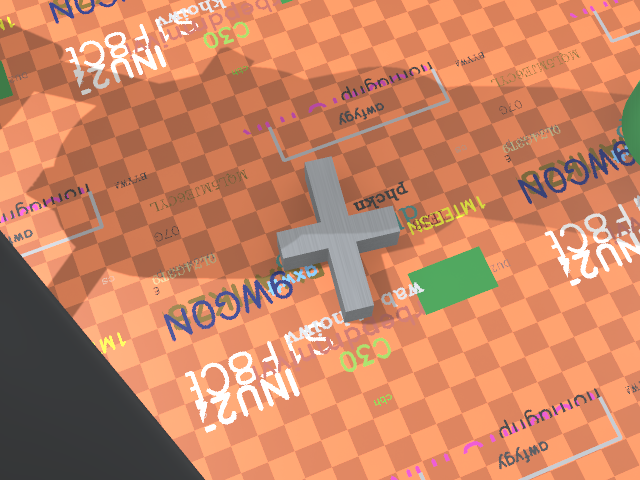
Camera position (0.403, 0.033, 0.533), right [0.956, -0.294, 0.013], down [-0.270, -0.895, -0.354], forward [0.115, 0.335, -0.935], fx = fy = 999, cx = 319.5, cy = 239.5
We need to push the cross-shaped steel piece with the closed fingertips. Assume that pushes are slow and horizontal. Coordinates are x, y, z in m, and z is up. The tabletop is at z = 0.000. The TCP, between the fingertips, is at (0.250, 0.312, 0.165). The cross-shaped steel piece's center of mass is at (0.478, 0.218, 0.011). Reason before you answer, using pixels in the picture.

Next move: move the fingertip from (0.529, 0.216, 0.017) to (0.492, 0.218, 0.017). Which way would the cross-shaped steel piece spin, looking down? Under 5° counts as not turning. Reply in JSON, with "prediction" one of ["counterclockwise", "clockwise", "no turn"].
Center of mass: (337, 238)
Path: (426, 212) to (361, 227)
Looking along the push, its line passes 0.001 m right of the center of mass.
That leaves almost no lever to turn it.
Answer: {"prediction": "no turn"}
